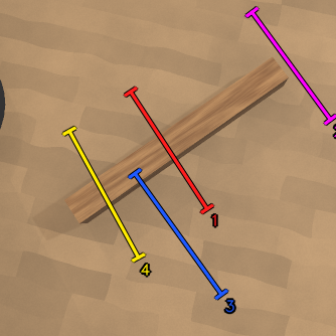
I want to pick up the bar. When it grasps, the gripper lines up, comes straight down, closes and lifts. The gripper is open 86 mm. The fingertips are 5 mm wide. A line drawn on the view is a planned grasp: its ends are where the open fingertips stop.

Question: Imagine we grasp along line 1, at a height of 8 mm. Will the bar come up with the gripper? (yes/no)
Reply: yes
